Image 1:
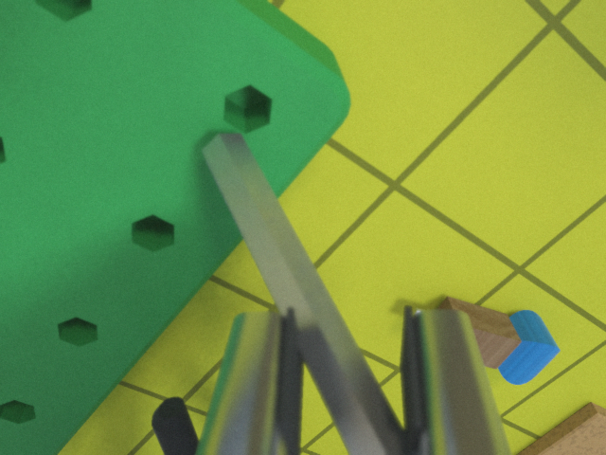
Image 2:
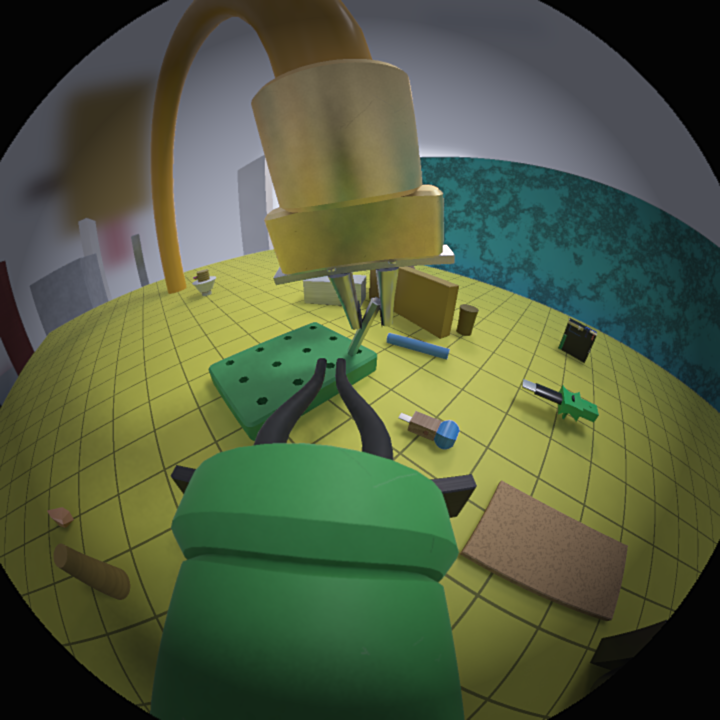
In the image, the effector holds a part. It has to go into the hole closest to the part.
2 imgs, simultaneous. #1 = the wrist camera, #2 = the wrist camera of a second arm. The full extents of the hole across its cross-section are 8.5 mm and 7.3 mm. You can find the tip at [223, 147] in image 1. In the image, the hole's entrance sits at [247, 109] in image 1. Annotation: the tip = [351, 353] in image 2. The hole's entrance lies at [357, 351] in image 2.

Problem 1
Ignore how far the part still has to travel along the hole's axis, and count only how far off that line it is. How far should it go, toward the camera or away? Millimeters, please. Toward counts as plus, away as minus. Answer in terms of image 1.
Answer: +5.8 mm
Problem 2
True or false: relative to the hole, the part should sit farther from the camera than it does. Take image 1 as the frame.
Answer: False
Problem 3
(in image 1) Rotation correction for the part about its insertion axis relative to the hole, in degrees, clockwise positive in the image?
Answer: +20
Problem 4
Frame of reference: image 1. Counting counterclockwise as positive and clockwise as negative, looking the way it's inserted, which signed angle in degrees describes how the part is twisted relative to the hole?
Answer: 20°
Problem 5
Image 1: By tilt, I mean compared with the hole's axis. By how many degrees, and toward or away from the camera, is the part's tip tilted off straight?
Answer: 17 degrees, toward the camera.
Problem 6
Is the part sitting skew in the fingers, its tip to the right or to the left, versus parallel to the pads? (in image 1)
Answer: Left
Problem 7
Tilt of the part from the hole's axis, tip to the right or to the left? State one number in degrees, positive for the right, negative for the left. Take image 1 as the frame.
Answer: -20
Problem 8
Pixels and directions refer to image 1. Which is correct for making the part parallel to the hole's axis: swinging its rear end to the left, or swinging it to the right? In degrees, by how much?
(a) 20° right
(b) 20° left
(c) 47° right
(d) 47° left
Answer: b
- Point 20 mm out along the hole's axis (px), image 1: [252, 177]
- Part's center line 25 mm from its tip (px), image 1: [286, 270]
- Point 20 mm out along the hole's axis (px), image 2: [357, 329]
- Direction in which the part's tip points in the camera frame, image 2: [-0.30, 0.55, 0.78]
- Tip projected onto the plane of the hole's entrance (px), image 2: [351, 354]
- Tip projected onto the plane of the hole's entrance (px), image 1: [223, 143]
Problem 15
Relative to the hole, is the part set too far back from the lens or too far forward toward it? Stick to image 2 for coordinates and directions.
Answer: Too far forward toward the lens, 5.0 mm.
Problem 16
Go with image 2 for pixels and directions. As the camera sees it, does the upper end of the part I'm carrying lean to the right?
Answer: Yes
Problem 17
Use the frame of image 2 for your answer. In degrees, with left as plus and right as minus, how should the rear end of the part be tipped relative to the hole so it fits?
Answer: +17°
